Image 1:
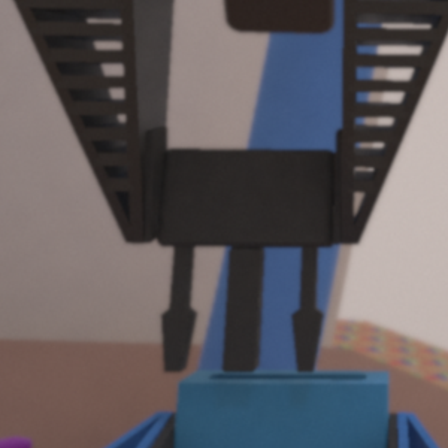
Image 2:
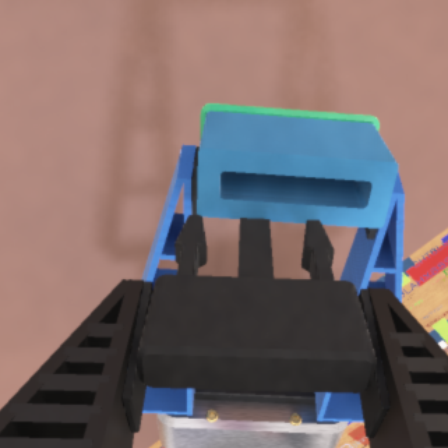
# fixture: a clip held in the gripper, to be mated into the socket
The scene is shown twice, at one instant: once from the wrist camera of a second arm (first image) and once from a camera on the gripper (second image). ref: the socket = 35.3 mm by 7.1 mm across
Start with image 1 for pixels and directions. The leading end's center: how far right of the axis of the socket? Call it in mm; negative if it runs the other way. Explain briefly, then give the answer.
Leading end at (241, 370), socket at (288, 376)
Gap along the axis ≈ 2.8 mm
Pushed straight in, it lands at (240, 384)
Its miss has a component of 47.7 px left
Scale that way ≈ 4.63 px/mm
Offset = 47.7 / 4.63 = 10.3 mm
Answer: -10.3

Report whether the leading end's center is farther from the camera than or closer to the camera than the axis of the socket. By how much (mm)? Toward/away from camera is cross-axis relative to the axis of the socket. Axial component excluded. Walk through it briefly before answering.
Image 1: leading end at (241, 370), socket at (288, 376)
Image 2: leading end at (254, 229), socket at (295, 190)
Let g be the gap along the axis, d the offset away from image 1's camera, and s the offset to the right in image 1
s ≈ -10.3 mm
In image 1 it looks 1.4 mm out along the axis: 0.99 g + 0.16 d = 1.4
In image 2 it looks 7.2 mm out along the axis: 0.44 g - 0.89 d + 0.11 s = 7.2
Solving: g = 2.7 mm, d = -8.0 mm
Answer: 8.0 mm closer

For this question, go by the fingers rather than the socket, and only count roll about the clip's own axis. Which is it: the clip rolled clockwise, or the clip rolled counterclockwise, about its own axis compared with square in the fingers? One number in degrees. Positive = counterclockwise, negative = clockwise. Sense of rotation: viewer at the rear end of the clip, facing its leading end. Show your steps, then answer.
Across its leading end, its midline runs from (167, 370) to (314, 370)
Square in the fingers, that would run from (167, 370) to (314, 370)
So it's rolled about 0°
Answer: 0

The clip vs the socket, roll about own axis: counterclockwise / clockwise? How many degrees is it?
2° counterclockwise

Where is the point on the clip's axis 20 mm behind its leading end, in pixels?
(246, 273)

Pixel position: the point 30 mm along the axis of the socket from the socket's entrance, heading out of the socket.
(293, 240)

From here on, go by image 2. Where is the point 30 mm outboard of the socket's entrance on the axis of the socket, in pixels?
(307, 261)

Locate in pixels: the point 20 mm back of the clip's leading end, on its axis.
(255, 278)

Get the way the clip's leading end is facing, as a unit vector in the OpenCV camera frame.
[-0.01, -0.56, 0.83]

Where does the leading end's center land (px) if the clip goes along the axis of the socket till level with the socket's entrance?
(253, 223)

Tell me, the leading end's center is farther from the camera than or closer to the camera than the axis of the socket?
Farther

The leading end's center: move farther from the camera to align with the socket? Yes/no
No
